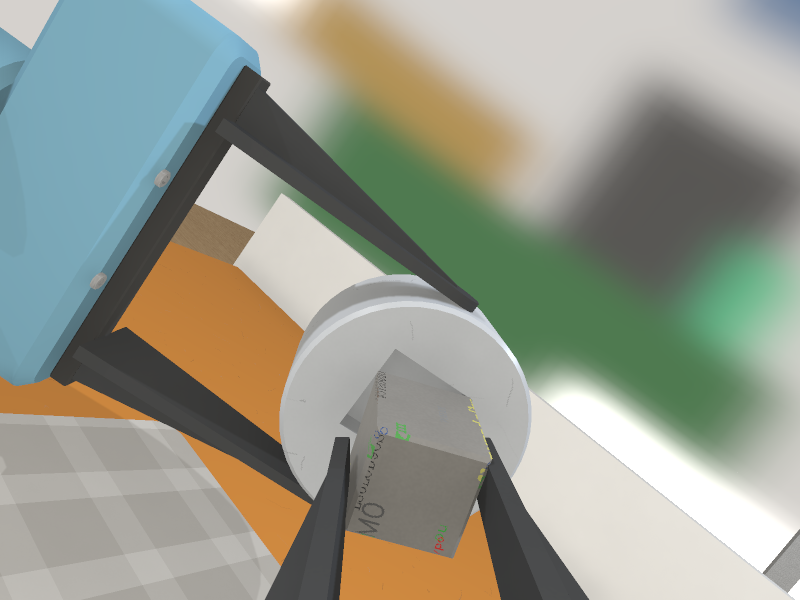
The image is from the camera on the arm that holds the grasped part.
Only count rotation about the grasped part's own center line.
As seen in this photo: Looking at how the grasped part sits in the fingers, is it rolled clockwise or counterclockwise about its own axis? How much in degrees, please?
17° clockwise
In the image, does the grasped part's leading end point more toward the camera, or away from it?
Away
